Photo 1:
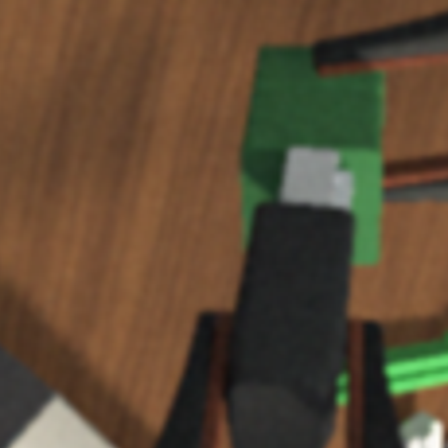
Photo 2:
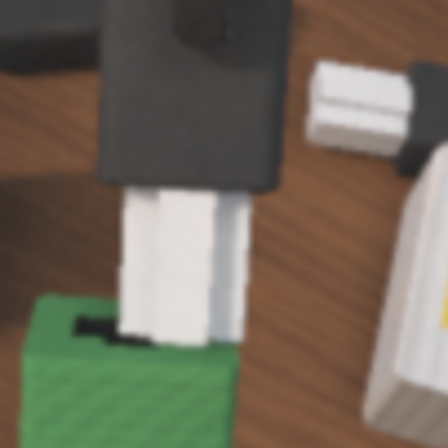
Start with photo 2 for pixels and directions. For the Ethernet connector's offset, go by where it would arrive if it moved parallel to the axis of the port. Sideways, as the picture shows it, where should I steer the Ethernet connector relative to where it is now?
Further left

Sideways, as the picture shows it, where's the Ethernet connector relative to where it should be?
Too far right

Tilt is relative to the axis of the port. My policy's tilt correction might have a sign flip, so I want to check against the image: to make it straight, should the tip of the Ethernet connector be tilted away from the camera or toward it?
The tip should be tilted away from the camera.

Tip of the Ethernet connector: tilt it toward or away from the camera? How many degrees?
Away, 1.8°
